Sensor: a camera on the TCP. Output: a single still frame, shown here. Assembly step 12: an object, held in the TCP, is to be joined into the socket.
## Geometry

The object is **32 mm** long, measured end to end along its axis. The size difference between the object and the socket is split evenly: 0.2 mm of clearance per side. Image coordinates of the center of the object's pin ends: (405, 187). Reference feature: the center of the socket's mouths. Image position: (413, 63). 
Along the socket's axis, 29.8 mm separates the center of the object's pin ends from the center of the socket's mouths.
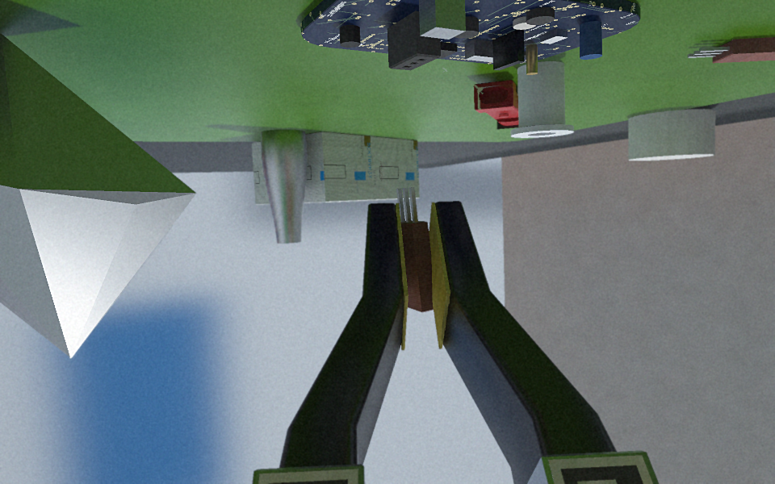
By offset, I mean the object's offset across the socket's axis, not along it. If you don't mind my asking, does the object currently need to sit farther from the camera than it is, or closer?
closer
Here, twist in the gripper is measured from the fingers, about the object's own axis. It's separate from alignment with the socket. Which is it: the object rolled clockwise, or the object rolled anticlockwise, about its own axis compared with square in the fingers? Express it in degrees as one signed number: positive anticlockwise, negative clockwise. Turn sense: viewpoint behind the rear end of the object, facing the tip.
-23
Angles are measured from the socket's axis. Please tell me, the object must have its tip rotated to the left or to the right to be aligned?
To the right.
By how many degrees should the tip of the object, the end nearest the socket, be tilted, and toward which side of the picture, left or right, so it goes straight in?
4° to the right
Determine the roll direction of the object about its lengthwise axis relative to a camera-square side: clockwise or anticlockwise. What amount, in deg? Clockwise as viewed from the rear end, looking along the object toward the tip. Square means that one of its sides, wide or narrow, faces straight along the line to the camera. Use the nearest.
28 deg clockwise
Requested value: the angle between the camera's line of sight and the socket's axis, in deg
76
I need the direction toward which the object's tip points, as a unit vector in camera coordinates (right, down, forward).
[-0.12, -0.99, -0.11]
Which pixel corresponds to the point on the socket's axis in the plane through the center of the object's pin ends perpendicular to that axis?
(418, 186)
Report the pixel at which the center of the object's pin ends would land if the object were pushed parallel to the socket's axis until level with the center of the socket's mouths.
(400, 69)
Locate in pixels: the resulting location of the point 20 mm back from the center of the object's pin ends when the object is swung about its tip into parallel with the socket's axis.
(407, 265)
